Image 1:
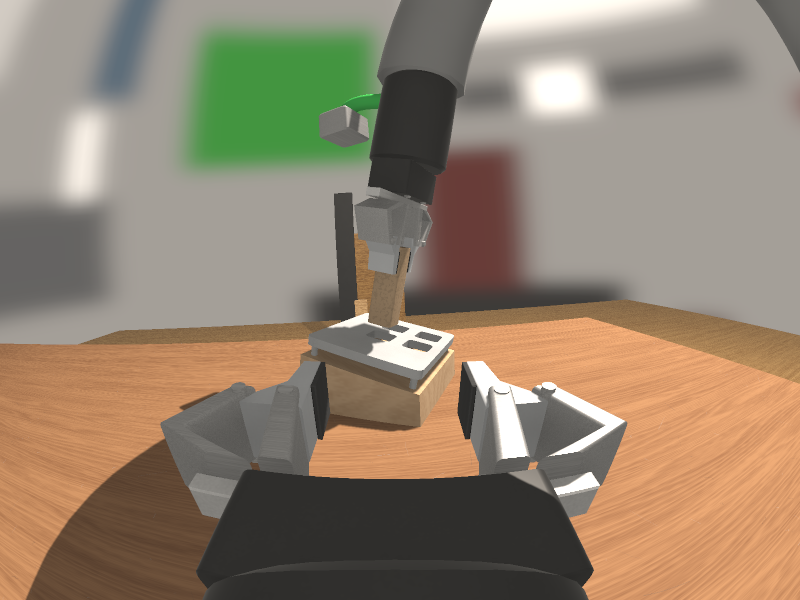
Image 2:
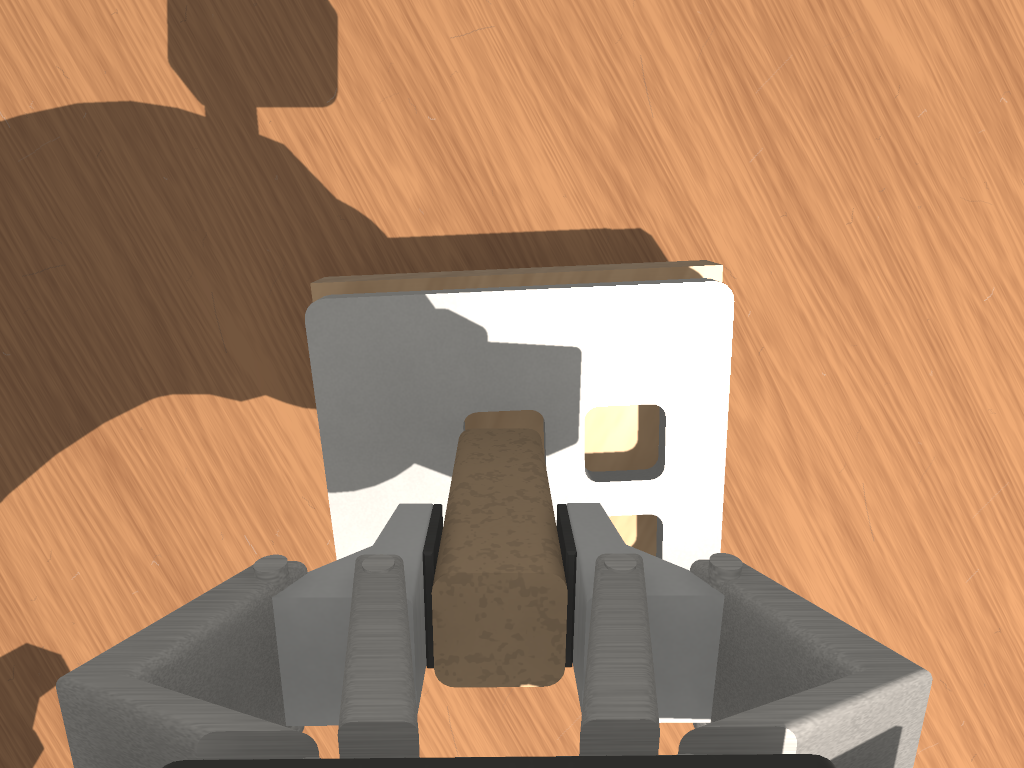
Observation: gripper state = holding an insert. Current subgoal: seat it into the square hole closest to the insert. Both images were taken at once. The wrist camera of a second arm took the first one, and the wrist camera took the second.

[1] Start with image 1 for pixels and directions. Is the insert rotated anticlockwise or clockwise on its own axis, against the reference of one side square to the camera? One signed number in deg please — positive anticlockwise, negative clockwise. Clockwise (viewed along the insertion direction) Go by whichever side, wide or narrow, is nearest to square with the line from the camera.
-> -24
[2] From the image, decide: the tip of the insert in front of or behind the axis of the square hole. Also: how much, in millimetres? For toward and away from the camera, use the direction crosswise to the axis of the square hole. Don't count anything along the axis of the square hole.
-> In front, 1.3 mm
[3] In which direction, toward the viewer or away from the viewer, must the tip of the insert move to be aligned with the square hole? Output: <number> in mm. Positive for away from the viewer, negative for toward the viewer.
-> +1.3
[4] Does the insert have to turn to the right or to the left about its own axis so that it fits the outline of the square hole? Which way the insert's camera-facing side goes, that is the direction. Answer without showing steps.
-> Right
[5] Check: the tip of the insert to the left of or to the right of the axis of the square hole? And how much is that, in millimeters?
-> Left, 0.5 mm
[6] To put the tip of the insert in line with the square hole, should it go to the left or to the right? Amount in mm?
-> Right, 0.5 mm
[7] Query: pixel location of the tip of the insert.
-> [383, 322]
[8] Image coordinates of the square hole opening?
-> [381, 335]
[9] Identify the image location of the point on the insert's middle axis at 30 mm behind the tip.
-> [388, 287]
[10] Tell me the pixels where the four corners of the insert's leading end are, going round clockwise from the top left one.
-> [366, 321], [377, 317], [399, 323], [388, 328]
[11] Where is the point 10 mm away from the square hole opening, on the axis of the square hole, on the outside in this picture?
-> [383, 324]
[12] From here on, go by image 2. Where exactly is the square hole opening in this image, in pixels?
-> [505, 449]
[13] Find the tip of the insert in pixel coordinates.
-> [499, 467]
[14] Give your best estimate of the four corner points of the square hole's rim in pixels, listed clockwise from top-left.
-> [462, 412], [544, 409], [546, 484], [467, 488]
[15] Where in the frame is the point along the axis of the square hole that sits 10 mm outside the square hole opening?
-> [505, 464]
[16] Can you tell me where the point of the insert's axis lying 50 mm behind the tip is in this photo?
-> [499, 580]
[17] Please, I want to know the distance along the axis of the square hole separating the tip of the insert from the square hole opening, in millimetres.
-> 11.8 mm
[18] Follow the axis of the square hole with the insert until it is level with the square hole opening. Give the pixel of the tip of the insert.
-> [499, 449]
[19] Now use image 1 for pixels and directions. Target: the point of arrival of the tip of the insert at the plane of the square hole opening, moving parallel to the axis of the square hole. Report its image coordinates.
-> [381, 336]
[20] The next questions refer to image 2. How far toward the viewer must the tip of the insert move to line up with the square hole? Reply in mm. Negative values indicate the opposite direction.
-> 0.0
